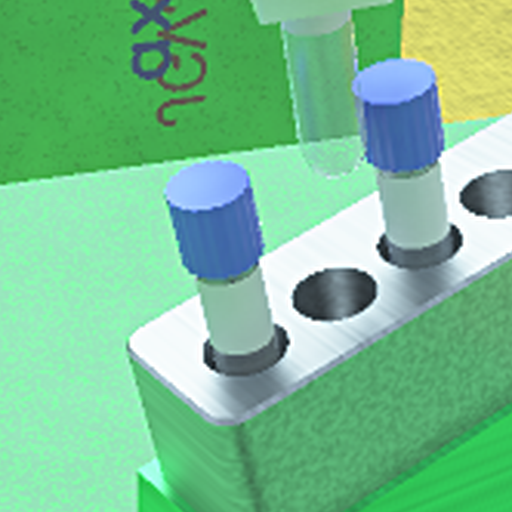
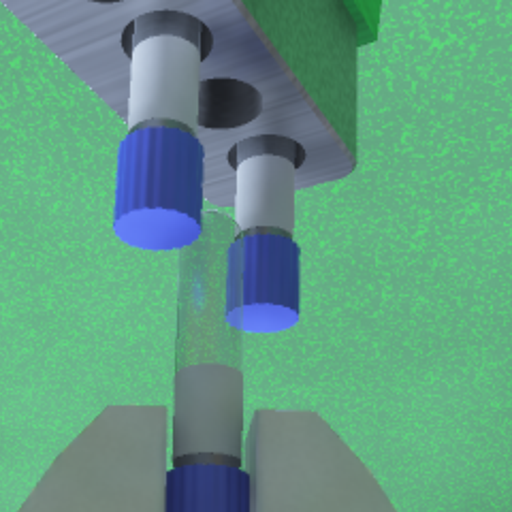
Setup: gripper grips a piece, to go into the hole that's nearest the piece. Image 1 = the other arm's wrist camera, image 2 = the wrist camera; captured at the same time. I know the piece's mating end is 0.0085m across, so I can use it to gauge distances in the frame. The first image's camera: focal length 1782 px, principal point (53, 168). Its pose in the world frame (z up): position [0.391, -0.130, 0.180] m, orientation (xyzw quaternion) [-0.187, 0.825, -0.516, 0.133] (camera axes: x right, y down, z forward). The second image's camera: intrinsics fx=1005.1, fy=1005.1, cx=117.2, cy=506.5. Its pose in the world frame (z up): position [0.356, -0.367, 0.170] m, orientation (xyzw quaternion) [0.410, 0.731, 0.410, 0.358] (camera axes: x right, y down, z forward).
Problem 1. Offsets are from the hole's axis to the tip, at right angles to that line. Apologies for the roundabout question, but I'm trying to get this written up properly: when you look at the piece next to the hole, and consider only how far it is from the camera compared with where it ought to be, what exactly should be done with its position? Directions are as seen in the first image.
Move it closer to the camera
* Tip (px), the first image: (337, 170)
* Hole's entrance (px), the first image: (334, 293)
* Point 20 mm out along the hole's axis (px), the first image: (309, 170)
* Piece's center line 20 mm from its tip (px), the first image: (318, 36)
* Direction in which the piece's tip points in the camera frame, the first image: [0.20, 0.81, 0.54]
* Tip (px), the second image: (211, 215)
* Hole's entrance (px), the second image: (220, 104)
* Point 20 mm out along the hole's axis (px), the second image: (215, 237)
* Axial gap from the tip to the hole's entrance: 18.7 mm
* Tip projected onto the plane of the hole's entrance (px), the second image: (216, 88)
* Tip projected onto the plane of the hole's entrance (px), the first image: (359, 285)
